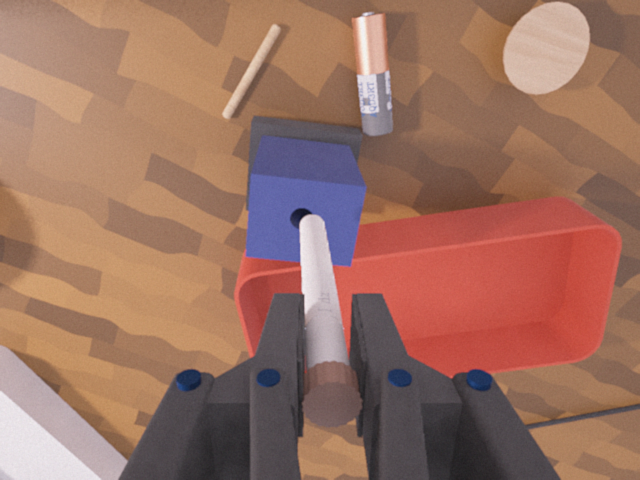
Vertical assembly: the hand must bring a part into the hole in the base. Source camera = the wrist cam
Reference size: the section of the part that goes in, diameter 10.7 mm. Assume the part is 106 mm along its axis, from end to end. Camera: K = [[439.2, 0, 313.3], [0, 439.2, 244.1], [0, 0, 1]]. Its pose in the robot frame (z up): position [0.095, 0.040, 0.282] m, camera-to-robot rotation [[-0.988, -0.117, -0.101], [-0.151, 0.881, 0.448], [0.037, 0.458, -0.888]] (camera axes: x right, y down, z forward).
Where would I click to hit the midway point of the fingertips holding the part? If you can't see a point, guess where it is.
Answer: (327, 328)
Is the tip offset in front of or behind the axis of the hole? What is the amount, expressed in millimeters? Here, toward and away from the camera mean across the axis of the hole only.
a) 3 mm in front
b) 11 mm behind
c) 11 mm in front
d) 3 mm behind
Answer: a
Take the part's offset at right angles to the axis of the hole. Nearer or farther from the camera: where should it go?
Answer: farther
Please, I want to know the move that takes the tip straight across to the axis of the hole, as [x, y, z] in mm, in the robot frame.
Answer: [3.7, 4.2, 0.0]
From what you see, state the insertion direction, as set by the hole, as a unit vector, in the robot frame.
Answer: [0.00, 0.00, -1.00]
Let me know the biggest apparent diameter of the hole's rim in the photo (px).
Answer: 24 px
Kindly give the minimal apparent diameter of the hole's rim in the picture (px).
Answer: 22 px
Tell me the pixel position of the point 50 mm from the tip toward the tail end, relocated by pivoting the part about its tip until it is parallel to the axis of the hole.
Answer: (317, 287)
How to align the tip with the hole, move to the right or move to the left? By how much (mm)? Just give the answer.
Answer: left, 4 mm
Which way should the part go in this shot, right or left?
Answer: It should go left.
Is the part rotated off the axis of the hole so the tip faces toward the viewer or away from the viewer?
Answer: away
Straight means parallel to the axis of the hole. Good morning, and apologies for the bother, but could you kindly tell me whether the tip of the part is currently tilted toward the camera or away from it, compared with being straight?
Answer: Away
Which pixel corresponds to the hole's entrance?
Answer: (301, 218)
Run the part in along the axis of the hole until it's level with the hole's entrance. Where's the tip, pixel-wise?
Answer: (311, 211)
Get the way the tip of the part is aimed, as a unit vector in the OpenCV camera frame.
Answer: [-0.05, -0.41, 0.91]
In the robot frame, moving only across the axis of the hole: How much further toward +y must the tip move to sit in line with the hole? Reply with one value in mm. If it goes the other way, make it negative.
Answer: 4
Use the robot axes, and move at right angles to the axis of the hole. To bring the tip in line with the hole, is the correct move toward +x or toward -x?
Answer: +x
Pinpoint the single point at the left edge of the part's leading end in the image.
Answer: (301, 225)
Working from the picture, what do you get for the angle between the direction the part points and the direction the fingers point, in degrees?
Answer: 3 degrees
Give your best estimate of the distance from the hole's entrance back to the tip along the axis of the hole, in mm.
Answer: 15 mm
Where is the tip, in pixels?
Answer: (312, 225)
